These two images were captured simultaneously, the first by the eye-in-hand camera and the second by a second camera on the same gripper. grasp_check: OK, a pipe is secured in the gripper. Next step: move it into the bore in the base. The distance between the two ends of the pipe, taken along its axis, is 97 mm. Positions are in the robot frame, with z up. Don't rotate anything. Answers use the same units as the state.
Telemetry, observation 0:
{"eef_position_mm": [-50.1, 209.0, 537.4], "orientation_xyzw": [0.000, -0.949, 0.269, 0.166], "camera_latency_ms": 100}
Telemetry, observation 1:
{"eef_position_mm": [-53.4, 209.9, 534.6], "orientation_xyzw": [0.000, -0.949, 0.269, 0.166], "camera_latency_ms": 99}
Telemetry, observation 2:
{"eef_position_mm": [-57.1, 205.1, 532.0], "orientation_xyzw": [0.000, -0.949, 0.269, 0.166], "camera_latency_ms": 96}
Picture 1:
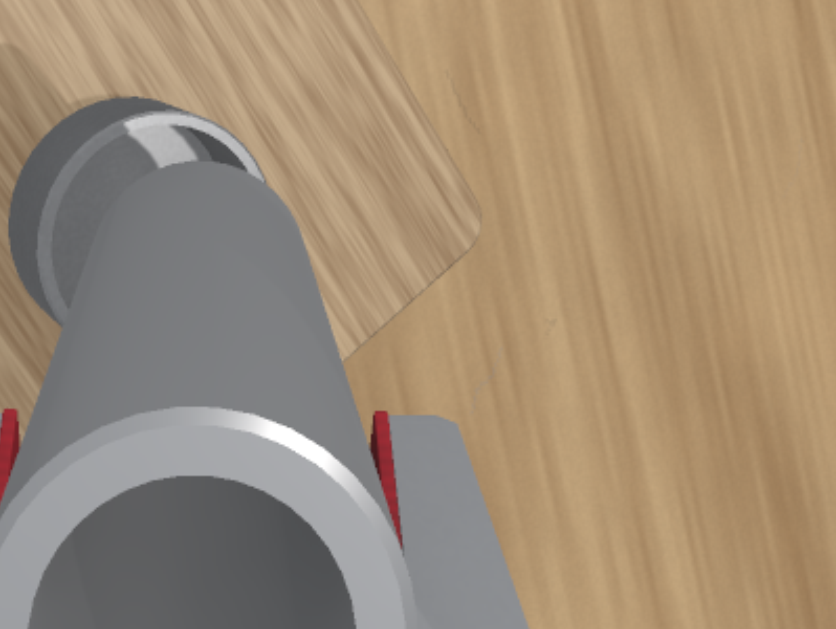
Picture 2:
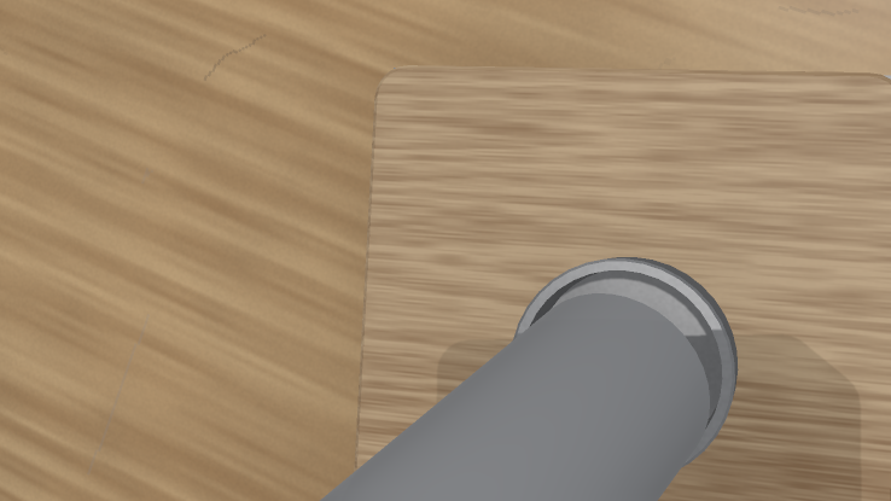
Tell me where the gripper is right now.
[-57.1, 205.1, 532.0]
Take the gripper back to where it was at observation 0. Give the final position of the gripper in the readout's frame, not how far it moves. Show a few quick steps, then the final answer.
Now at [-57.1, 205.1, 532.0]
Move by [7.0, 3.9, 5.4]
x: -57.1 + 7.0 = -50.1
y: 205.1 + 3.9 = 209.0
z: 532.0 + 5.4 = 537.4
Answer: [-50.1, 209.0, 537.4]
